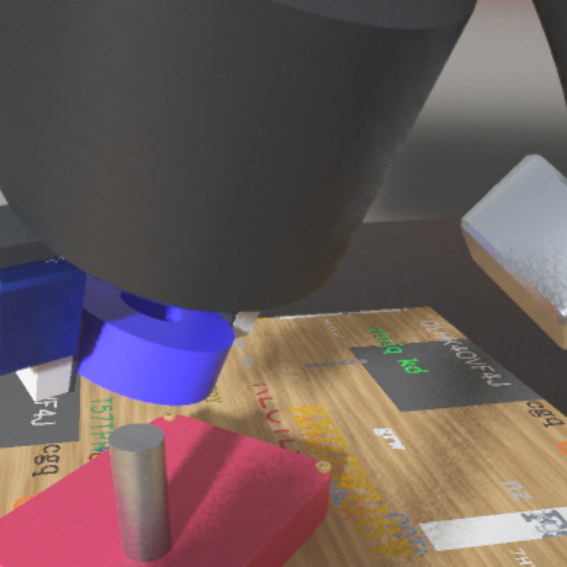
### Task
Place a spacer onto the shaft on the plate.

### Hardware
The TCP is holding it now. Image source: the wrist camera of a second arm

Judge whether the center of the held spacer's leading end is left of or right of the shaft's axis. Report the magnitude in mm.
right, 1.8 mm

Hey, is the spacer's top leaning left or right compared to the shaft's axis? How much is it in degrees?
right, 21.6°

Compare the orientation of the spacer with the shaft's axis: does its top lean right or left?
right

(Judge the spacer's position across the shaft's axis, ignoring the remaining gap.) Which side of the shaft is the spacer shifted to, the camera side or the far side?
The far side, 2.9 mm.

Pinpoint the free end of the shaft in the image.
(136, 436)

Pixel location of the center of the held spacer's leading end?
(134, 357)

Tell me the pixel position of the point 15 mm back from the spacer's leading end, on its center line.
(149, 311)

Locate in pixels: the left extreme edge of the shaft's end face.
(108, 439)

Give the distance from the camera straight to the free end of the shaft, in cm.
20.5 cm

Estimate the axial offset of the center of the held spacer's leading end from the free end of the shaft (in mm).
25.1 mm

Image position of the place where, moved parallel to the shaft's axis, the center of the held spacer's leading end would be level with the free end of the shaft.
(141, 431)
